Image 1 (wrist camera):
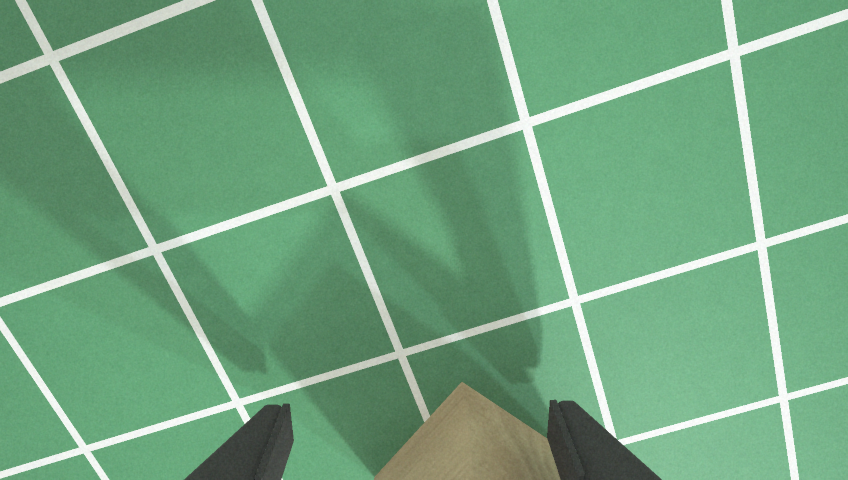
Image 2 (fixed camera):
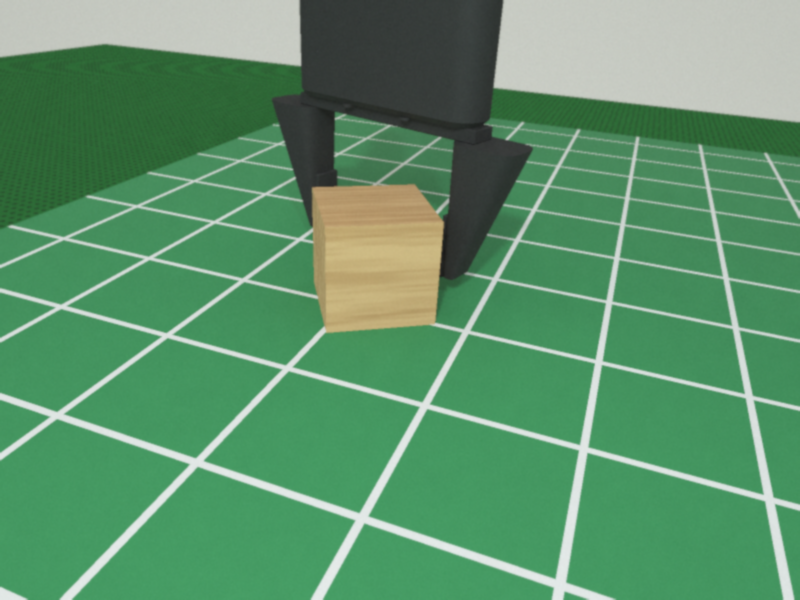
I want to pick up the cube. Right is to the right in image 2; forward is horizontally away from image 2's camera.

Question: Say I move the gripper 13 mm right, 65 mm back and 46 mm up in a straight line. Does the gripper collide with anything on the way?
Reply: Yes.
